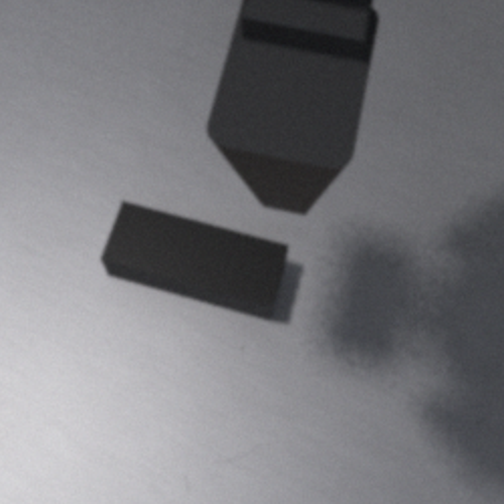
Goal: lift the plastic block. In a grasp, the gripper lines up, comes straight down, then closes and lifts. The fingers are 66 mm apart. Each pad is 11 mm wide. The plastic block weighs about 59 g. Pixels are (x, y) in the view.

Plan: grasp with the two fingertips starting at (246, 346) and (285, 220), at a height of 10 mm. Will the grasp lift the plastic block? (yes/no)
yes
